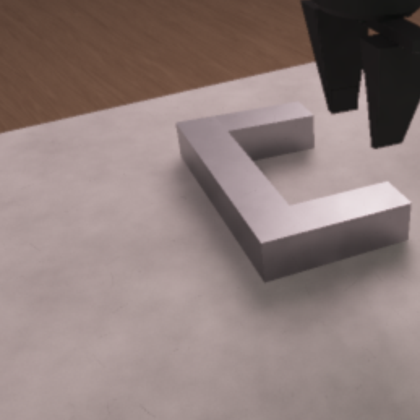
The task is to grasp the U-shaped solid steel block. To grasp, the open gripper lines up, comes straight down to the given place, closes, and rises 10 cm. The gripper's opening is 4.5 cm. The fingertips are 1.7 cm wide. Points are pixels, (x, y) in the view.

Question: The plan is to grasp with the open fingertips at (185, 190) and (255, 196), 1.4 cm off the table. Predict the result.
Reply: A finger hits the U-shaped solid steel block on the way in.
